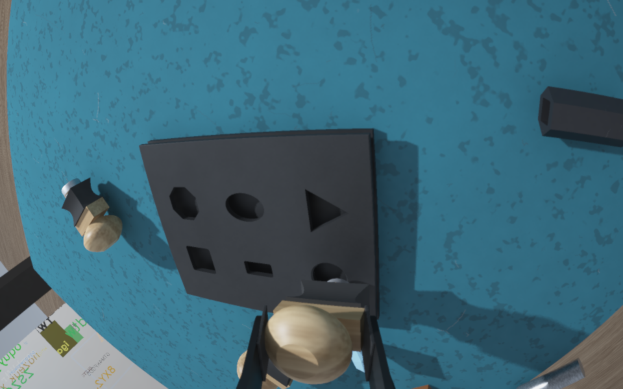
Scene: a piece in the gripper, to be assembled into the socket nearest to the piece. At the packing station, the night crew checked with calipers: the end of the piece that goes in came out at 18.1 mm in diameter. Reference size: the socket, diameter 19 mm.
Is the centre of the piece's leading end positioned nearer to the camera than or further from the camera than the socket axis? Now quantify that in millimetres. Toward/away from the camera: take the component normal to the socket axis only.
Further, 1 mm
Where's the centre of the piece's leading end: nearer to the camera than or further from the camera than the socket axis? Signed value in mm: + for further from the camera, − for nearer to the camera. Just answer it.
1
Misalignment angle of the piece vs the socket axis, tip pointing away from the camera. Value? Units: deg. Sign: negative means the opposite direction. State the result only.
12.6
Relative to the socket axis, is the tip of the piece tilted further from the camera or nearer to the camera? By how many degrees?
Further, 12.6°
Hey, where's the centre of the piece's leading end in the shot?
[339, 293]
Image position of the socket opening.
[329, 278]
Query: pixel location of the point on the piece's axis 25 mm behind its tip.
[324, 317]
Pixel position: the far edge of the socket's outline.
[324, 290]
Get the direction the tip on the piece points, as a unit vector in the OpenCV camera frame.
[0.33, -0.19, 0.93]
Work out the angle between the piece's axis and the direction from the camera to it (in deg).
31.7°
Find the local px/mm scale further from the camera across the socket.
1.4
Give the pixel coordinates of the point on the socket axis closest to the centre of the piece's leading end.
[325, 285]
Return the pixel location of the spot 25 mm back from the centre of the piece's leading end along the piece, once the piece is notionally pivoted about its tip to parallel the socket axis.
[324, 327]
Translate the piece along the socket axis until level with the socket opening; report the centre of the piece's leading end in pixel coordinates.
[342, 285]
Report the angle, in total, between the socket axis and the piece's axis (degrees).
13.4°
